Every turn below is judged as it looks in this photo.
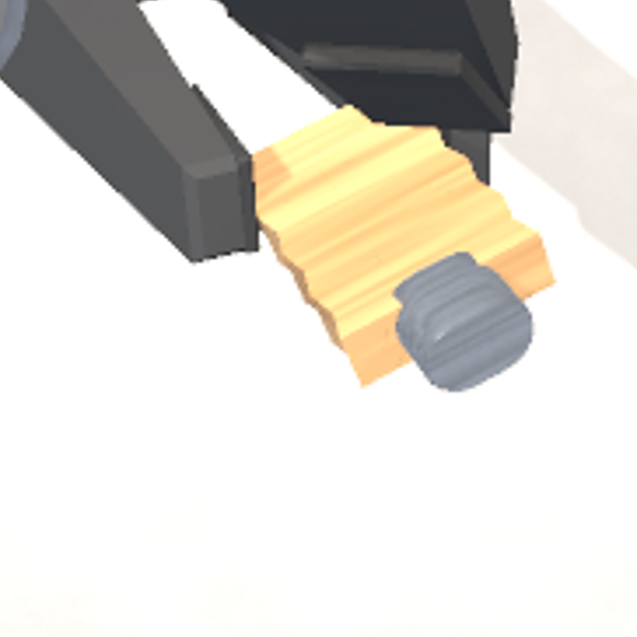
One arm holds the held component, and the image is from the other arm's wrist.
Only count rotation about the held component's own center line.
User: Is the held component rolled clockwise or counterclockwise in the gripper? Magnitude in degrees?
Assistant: counterclockwise, 17.1°
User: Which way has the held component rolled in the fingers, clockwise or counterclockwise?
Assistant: counterclockwise
